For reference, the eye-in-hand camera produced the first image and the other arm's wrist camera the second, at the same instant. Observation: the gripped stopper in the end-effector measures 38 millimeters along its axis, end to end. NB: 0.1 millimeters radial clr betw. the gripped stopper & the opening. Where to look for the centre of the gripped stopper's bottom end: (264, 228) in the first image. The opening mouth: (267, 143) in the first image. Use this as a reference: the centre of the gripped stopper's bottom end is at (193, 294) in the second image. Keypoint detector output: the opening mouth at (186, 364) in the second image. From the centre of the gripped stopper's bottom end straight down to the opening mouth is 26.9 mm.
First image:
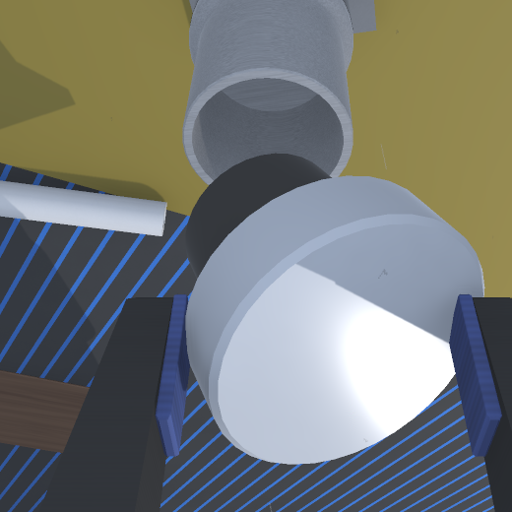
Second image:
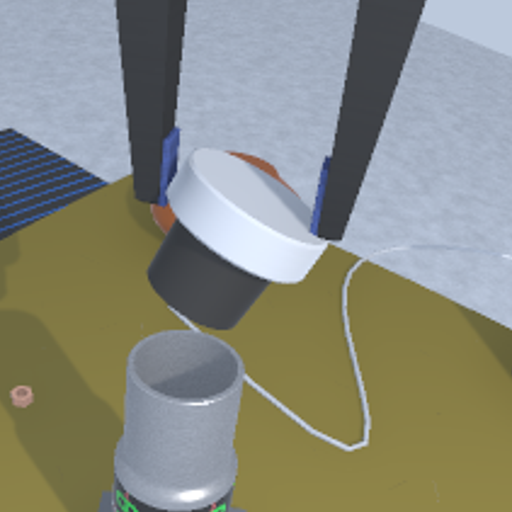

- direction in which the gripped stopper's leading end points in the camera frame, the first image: [-0.40, -0.48, 0.78]
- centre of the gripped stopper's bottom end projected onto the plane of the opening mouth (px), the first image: (267, 143)
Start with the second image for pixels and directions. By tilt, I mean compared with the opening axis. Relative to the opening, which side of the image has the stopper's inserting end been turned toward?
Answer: Left
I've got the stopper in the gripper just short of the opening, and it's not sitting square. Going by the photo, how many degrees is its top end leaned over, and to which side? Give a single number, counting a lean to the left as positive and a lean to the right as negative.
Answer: -25°
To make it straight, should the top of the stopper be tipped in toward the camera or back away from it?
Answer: It should be tipped 6 degrees in toward the camera.
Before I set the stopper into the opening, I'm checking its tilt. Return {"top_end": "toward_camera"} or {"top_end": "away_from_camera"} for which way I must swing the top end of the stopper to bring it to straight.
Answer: {"top_end": "toward_camera"}
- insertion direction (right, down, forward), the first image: [0.00, -0.68, 0.74]
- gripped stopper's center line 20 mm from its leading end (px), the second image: (228, 242)
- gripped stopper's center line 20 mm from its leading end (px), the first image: (308, 286)
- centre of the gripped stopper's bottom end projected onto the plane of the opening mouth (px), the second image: (185, 364)
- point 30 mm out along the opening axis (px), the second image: (194, 286)
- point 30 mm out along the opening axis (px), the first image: (264, 239)
